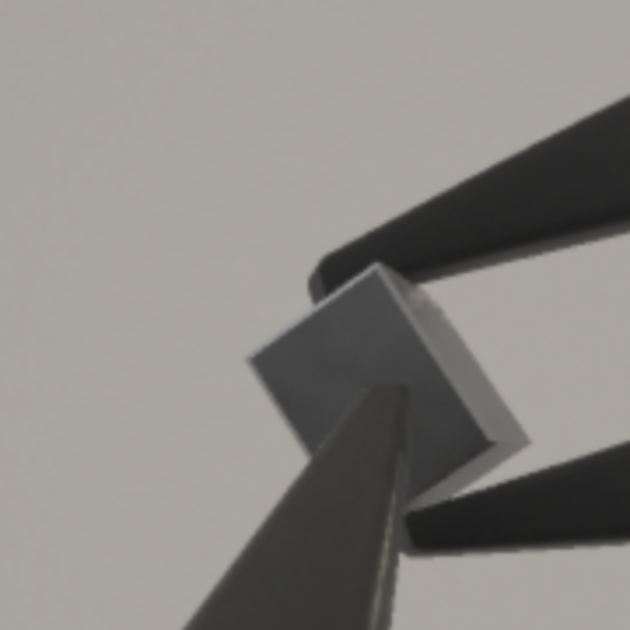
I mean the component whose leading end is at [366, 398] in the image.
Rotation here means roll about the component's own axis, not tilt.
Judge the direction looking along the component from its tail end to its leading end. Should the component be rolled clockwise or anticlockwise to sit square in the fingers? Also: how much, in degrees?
Anticlockwise, 14°
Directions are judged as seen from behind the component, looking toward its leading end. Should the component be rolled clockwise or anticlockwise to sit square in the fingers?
Anticlockwise
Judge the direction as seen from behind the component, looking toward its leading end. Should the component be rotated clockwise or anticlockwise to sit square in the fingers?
Anticlockwise
